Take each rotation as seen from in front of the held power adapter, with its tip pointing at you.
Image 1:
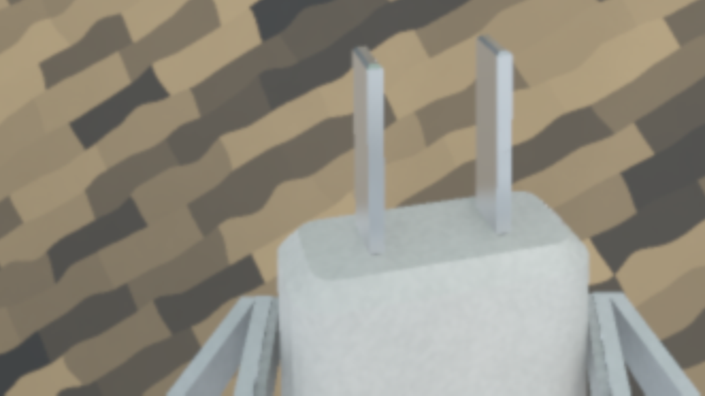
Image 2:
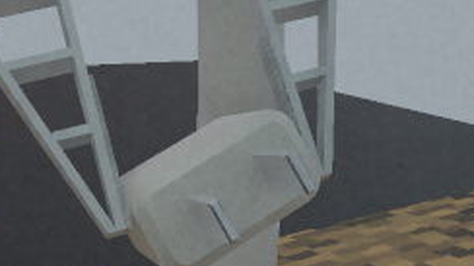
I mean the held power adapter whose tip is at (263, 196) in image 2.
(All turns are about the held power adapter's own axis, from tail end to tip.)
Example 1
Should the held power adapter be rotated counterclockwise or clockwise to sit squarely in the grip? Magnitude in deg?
clockwise, 16°
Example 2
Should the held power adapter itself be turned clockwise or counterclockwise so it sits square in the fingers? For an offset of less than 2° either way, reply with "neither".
clockwise
